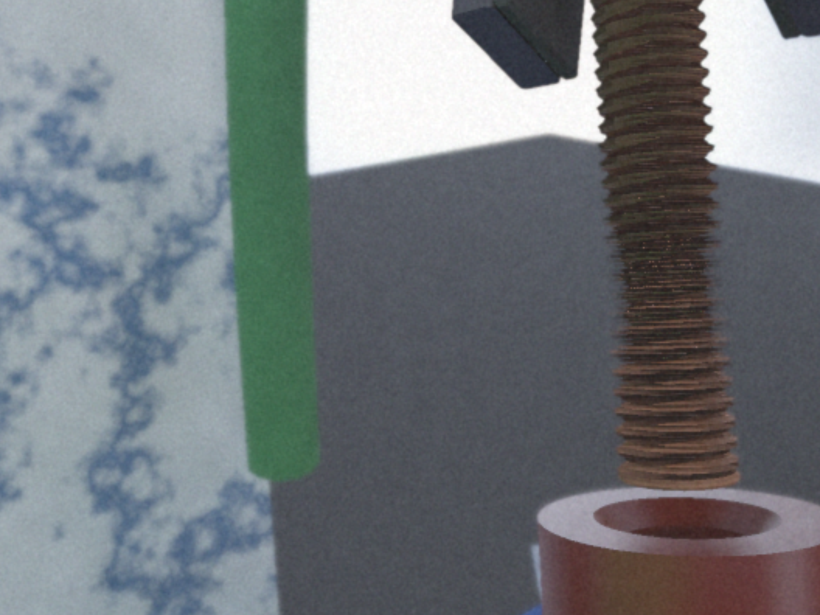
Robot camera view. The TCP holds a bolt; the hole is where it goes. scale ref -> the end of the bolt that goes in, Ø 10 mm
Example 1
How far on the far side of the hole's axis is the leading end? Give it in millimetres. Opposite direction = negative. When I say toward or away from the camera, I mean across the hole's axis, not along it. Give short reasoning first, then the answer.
Leading end at (678, 479), hole at (684, 516)
Gap along the axis ≈ 2.9 mm
Pushed straight in, it lands at (680, 515)
Its miss has a component of 0.3 px to the far side
Scale that way ≈ 2.85 px/mm
Offset = 0.3 / 2.85 = 0.1 mm
Final answer: +0.1
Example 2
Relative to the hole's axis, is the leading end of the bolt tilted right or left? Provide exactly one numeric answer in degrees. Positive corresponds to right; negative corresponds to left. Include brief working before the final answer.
Leading end at (678, 479)
30 mm back along its center line: (654, 118)
If it were straight, that would be at (654, 118)
The difference has a component of 0.4 px left
At about 12.15 px/mm, that's 0.4 / 12.15 = 0.0 mm
Its rear end leans asin(0.0 / 30) = 0° that way
Final answer: 0
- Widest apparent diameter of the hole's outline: 137 px
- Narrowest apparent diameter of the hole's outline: 30 px
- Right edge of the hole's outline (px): (754, 517)
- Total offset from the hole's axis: 0.3 mm
